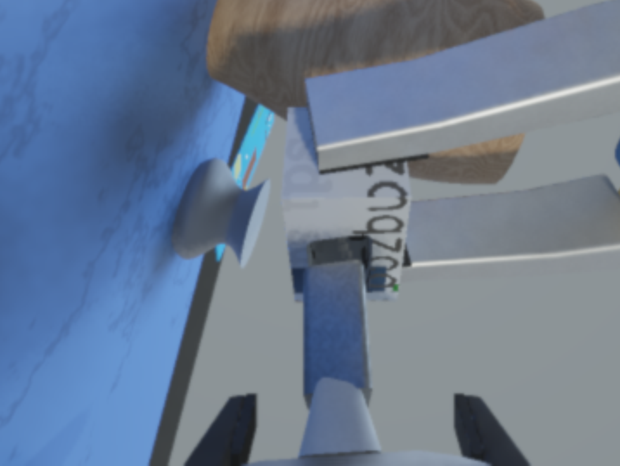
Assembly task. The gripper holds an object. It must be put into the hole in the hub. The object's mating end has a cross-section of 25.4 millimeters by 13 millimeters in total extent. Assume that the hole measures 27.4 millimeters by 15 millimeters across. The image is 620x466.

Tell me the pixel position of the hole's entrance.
(339, 265)

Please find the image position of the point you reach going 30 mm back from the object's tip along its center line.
(339, 440)

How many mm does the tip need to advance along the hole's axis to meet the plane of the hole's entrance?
4.6 mm

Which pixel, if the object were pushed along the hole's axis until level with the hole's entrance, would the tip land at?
(333, 261)

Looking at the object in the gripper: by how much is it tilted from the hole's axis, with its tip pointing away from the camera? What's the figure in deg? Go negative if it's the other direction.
-8

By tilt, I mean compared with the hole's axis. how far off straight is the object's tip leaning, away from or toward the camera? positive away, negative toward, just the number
-8°

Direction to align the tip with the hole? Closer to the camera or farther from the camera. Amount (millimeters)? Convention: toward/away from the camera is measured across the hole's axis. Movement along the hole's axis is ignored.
Farther, 2.1 mm

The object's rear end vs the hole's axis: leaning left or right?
Right

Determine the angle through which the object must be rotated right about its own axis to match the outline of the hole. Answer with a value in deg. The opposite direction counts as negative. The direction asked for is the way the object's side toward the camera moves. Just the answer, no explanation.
0

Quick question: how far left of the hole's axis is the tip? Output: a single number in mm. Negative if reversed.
1.5
